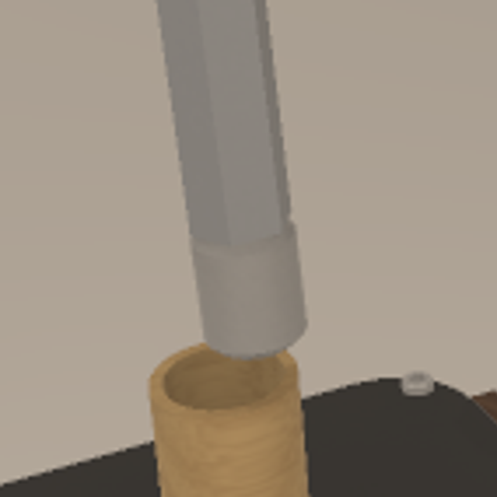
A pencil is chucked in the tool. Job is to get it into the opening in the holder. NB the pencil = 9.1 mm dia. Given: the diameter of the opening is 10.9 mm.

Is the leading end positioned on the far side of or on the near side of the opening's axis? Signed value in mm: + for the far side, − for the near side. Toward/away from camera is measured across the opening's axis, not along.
-1.6
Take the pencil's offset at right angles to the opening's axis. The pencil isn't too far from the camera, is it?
No, it isn't.
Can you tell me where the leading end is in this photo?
(256, 339)
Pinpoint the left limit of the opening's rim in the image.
(162, 384)
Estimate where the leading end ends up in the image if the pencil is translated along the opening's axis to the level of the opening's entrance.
(260, 381)
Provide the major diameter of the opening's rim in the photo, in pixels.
123 px
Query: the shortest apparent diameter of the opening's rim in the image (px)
63 px
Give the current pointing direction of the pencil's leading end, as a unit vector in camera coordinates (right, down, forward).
[0.09, 0.95, 0.31]
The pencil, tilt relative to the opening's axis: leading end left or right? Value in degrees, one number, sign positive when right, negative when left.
+2
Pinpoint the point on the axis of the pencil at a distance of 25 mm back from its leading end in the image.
(221, 68)
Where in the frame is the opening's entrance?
(223, 376)
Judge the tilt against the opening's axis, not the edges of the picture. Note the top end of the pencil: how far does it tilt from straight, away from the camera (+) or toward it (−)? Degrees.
2°
